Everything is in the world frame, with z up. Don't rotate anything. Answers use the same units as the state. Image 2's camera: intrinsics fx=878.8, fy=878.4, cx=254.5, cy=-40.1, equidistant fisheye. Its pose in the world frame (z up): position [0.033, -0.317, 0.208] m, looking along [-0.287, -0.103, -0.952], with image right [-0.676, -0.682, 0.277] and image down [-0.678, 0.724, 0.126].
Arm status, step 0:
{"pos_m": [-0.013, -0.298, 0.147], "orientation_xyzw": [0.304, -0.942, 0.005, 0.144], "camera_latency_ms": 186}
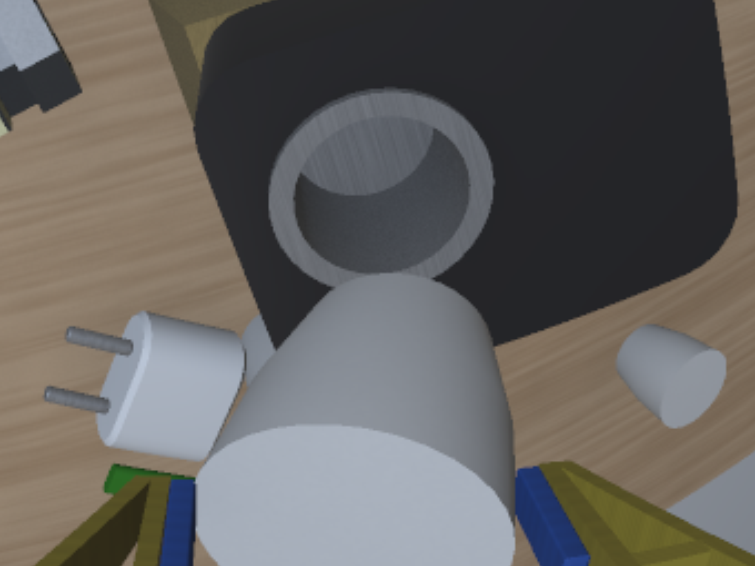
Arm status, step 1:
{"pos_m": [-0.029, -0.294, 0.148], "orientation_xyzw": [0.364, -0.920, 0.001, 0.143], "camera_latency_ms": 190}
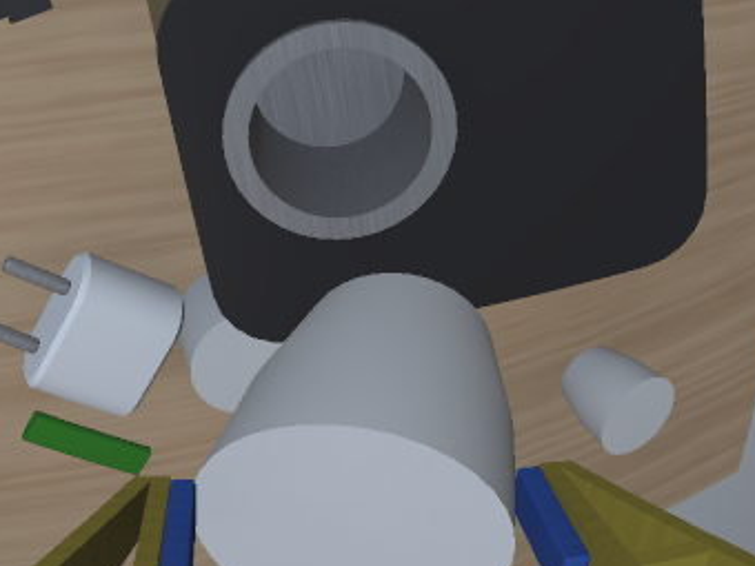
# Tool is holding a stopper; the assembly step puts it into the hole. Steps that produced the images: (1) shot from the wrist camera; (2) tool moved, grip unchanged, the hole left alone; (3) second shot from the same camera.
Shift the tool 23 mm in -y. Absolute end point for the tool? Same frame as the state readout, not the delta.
[-0.029, -0.317, 0.148]

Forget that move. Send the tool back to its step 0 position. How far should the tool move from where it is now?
[0.016, -0.004, -0.001]
